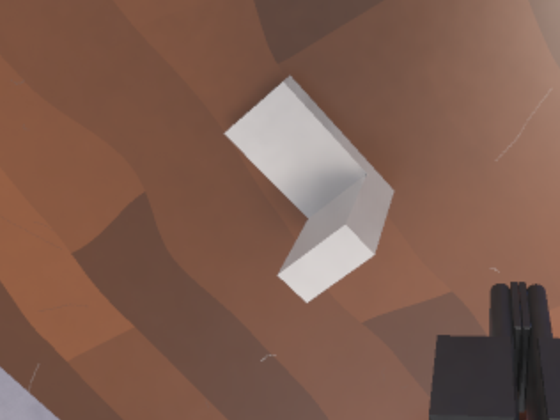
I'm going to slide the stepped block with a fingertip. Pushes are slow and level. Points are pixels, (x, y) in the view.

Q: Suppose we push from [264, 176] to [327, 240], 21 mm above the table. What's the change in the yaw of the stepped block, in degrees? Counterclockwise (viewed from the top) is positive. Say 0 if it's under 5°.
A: 49
